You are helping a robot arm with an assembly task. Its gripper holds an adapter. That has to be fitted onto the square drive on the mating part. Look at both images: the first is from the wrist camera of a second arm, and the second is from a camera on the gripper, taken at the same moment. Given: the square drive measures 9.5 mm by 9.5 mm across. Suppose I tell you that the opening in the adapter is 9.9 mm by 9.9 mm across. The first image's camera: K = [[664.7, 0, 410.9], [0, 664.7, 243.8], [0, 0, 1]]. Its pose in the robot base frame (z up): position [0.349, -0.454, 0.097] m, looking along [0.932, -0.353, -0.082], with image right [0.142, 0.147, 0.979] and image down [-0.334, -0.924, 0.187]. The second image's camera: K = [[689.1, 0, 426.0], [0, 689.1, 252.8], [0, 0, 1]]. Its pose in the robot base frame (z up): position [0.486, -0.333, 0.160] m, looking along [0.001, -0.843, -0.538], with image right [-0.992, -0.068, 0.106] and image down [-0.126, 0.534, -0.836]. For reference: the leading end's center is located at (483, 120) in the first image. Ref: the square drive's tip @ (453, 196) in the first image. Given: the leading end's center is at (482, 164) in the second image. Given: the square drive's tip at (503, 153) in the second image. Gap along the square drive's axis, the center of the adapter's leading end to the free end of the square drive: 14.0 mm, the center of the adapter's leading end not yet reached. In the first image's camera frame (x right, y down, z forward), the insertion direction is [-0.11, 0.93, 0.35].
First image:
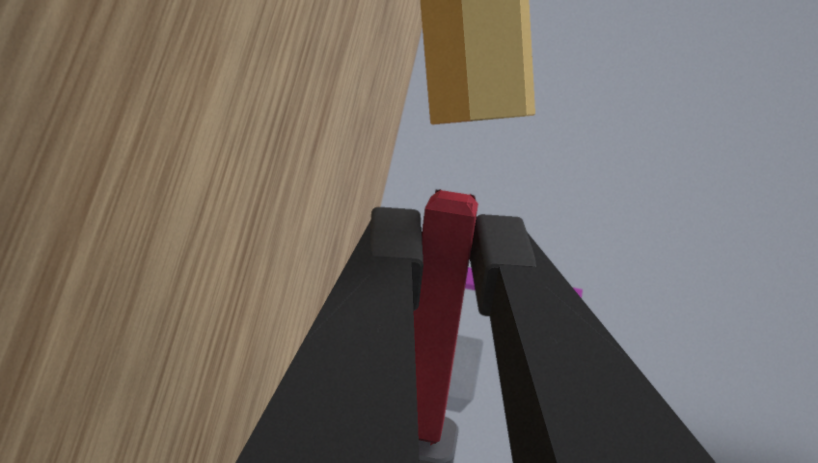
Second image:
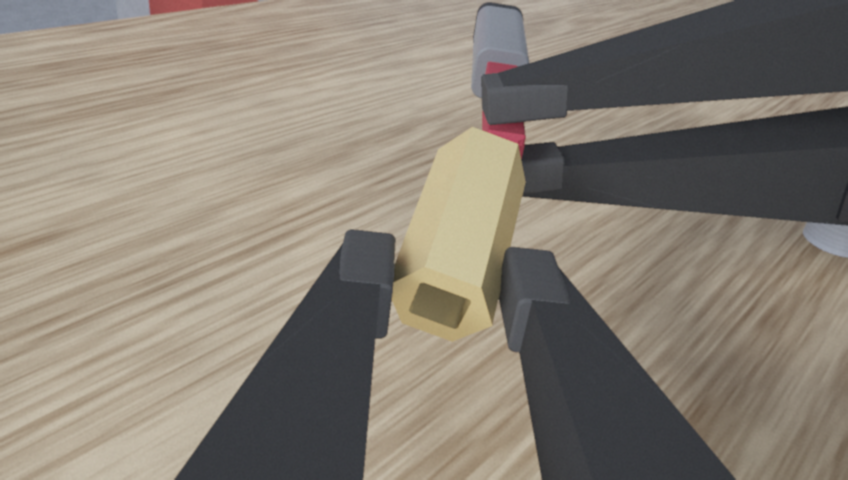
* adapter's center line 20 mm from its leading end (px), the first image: (476, 10)
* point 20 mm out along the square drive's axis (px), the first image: (468, 89)
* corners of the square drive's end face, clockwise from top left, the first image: (436, 187), (475, 193), (472, 204), (430, 198)
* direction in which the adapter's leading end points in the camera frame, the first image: [0.09, 0.98, 0.18]
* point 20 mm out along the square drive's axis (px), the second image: (505, 194)
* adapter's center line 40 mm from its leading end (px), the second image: (441, 298)
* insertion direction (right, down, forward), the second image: [0.07, -0.56, 0.82]
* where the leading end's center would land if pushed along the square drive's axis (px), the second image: (482, 138)
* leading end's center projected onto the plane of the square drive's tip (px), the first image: (472, 190)
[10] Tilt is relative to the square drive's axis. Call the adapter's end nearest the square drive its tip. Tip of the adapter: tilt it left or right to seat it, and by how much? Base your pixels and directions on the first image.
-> Left by 12.7°
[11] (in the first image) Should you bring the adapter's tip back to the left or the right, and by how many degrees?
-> The left, 12.7°
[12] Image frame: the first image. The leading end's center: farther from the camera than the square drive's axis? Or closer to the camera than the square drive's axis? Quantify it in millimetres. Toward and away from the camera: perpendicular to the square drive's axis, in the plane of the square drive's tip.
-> farther, 6 mm
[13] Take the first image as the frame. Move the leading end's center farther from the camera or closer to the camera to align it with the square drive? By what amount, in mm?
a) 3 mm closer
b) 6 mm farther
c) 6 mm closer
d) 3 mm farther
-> c
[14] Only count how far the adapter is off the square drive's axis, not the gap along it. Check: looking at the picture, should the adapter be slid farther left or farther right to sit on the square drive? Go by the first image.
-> Farther left
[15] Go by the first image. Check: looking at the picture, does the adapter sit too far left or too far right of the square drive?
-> Too far right
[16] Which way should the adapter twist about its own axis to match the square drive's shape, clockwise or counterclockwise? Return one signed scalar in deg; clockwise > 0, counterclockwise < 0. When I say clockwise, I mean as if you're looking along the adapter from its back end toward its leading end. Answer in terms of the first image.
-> -9.8
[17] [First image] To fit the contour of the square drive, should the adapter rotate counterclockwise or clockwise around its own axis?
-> counterclockwise
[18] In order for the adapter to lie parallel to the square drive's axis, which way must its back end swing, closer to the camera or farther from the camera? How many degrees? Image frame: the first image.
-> closer, 9.3°
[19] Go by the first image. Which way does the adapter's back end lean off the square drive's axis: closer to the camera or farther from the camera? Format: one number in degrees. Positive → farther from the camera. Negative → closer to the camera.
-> 9.3
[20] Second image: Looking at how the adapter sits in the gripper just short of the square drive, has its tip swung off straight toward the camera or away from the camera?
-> Its tip has swung 11.4° toward the camera.
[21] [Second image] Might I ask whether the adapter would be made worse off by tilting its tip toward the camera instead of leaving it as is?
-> Yes
